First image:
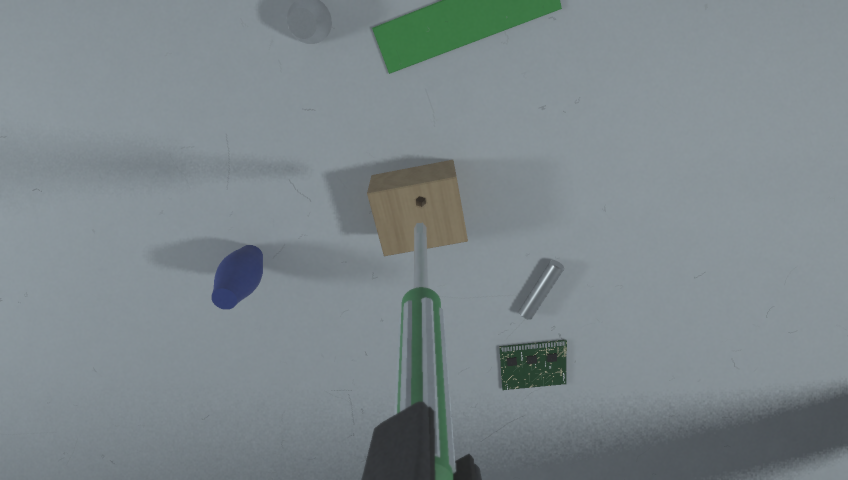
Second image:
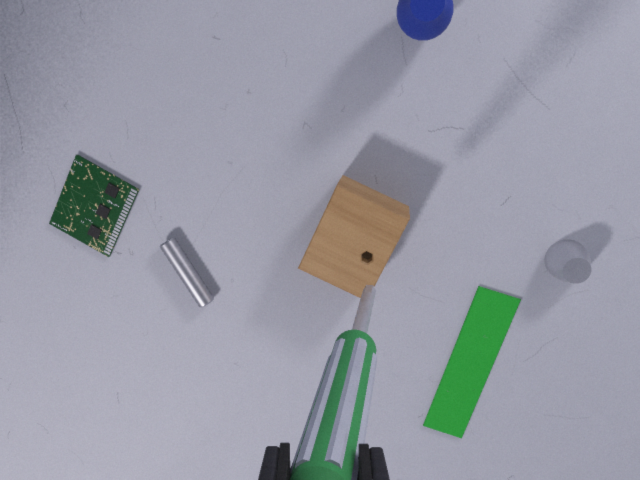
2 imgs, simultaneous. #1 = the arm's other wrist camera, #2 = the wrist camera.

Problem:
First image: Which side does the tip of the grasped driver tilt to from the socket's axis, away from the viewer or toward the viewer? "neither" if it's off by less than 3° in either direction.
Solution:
neither

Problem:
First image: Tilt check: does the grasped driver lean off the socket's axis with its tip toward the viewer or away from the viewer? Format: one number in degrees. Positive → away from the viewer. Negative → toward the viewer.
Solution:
-2

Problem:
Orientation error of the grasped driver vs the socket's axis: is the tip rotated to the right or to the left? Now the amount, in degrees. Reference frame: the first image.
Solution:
0°

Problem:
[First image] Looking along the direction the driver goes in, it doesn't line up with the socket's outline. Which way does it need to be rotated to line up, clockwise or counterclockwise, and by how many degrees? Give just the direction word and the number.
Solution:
clockwise 24

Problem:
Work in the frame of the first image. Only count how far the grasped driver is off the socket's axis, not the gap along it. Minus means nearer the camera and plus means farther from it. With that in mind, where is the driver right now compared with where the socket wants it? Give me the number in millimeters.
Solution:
-4 mm

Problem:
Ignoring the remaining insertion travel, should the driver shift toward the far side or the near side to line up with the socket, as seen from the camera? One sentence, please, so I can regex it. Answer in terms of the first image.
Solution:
It should shift toward the far side.
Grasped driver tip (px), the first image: (420, 227)
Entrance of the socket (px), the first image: (420, 202)
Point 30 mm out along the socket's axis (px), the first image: (420, 226)
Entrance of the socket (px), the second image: (366, 257)
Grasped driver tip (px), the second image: (369, 290)
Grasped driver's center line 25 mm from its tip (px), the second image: (364, 311)
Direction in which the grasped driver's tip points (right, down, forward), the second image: [0.17, -0.25, 0.95]
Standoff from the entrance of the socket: 3.9 cm
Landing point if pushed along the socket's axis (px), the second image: (373, 262)
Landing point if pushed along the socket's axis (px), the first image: (420, 195)

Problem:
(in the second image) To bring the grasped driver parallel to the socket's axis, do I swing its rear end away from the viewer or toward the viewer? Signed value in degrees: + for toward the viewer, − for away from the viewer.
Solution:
-1

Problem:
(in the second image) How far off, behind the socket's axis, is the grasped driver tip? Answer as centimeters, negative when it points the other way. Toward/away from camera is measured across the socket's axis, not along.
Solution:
0.2

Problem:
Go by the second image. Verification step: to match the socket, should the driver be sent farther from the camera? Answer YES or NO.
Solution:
NO

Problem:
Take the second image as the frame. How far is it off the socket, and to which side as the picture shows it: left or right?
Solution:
4 mm to the right

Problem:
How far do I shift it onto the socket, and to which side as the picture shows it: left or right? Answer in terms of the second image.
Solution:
4 mm to the left
